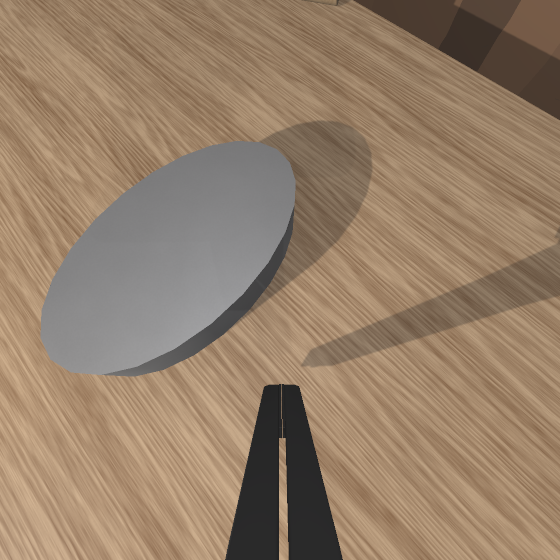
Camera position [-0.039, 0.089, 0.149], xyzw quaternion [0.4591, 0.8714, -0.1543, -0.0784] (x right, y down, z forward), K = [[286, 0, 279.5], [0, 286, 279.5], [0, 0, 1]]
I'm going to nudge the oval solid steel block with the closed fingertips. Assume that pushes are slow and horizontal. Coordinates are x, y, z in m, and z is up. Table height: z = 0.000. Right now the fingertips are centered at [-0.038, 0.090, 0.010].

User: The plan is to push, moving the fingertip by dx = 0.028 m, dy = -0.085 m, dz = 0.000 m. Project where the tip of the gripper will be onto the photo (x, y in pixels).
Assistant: [104, 332]

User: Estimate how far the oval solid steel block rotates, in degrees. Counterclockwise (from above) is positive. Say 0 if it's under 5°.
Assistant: -22

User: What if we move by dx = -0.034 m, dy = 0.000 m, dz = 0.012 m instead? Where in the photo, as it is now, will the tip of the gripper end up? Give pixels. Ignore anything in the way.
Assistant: [324, 322]

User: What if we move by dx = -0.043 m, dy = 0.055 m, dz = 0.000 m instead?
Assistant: [434, 378]

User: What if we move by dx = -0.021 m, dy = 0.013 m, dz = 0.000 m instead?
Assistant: [329, 365]

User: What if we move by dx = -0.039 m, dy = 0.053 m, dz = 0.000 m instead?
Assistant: [426, 383]
